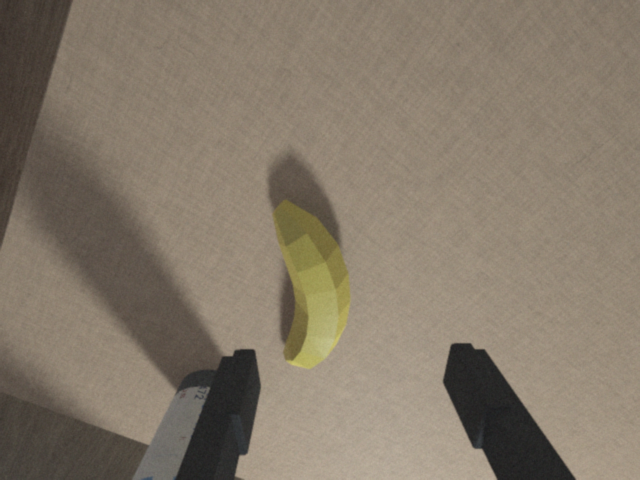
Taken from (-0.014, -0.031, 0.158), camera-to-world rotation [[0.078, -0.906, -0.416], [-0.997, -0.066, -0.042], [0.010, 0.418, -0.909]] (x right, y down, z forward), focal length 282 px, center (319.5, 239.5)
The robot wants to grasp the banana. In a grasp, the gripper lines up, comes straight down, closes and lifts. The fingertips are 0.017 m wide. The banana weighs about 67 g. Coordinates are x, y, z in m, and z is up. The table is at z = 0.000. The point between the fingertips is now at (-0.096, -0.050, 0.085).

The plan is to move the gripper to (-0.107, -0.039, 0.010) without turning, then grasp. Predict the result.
It's held firmly, and lifts cleanly.

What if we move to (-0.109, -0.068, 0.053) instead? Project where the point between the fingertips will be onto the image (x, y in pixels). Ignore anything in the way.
(379, 333)

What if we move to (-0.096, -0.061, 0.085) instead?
(382, 366)

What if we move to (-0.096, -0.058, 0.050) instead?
(361, 305)

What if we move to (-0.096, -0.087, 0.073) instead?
(439, 344)
